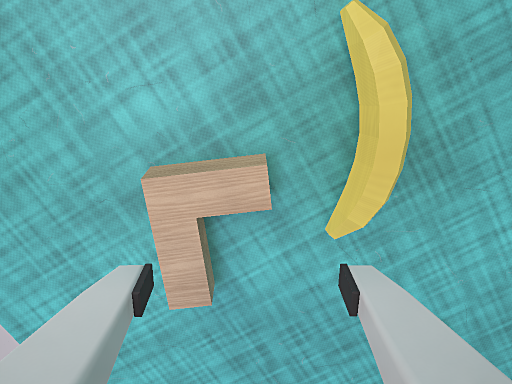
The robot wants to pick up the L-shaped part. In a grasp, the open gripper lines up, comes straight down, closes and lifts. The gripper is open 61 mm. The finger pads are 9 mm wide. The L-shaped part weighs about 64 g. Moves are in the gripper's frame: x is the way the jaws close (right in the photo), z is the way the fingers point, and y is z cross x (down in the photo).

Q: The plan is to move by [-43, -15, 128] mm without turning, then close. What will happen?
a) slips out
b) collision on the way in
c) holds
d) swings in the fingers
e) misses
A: e
